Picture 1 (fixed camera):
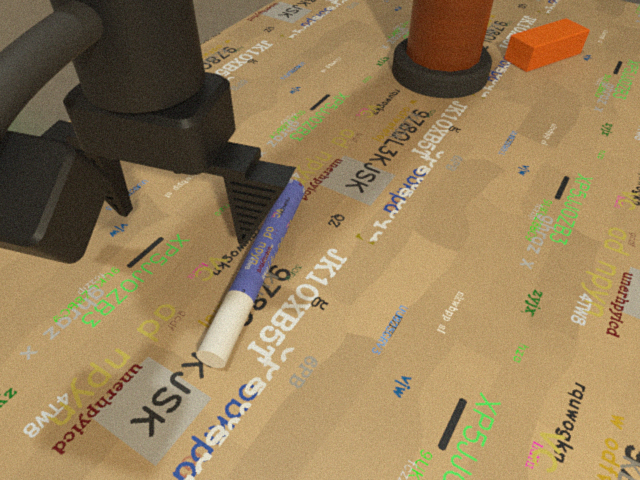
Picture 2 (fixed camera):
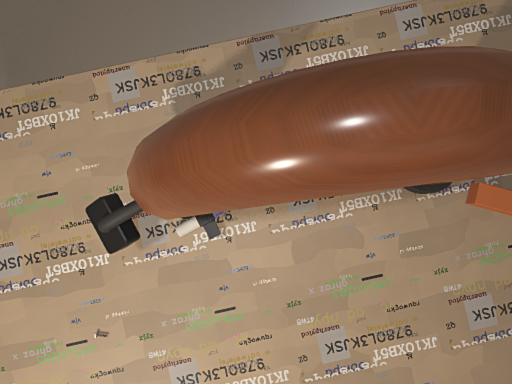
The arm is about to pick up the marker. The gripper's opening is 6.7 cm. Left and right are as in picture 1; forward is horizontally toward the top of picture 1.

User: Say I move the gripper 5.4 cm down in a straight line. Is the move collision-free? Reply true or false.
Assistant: false
